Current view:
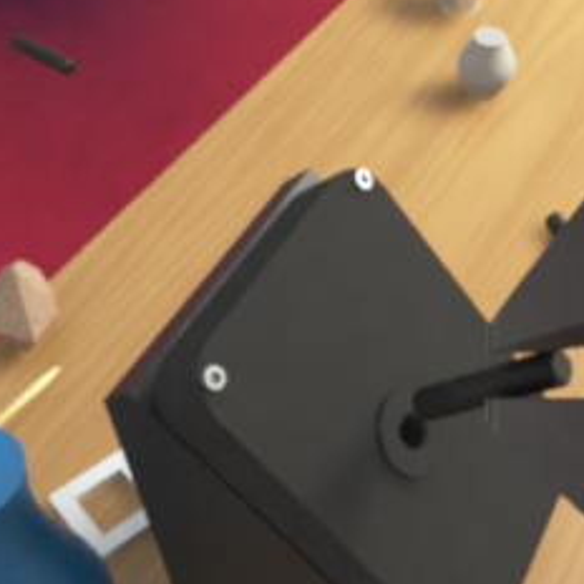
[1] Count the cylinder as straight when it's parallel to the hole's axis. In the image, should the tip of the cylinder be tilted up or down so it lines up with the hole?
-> up
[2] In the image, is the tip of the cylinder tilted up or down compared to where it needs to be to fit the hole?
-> down
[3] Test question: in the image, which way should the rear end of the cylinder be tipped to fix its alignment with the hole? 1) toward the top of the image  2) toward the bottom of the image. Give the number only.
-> 2
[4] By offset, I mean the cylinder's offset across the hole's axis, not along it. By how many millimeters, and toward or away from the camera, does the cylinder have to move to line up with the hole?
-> 6 mm away from the camera.
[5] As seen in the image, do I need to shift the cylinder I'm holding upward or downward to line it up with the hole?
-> downward
